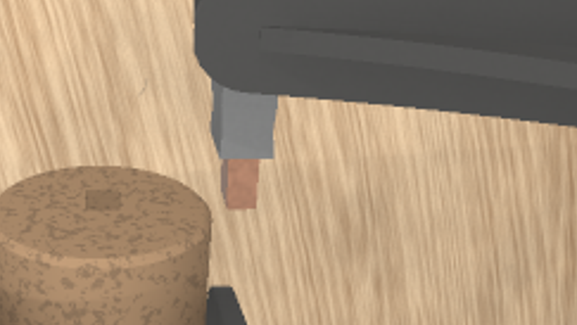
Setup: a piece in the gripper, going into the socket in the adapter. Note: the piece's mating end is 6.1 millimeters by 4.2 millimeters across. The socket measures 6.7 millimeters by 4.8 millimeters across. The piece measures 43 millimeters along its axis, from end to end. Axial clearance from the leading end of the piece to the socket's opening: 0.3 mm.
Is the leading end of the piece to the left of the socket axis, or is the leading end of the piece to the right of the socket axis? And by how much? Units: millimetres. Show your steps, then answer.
Tip at (238,199), socket at (102,199)
Gap along the axis ≈ 0.3 mm
Pushed straight in, it lands at (237,201)
Its miss has a component of 135.5 px to the right
Scale that way ≈ 7.09 px/mm
Offset = 135.5 / 7.09 = 19.1 mm
So: 19.1 mm right
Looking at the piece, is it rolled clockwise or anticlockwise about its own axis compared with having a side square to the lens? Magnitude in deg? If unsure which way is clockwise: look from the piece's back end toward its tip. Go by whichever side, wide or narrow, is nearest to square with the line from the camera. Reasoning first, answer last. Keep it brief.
Across its tip, its midline runs from (223,200) to (252,199)
Square to the camera, that would run from (223,198) to (253,200)
So it's rolled about 10° anticlockwise
So: 10° anticlockwise
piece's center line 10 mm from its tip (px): (241,134)
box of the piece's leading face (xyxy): [220, 189, 256, 210]
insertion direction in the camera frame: [-0.01, 0.87, 0.50]
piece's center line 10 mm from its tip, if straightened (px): (242,133)
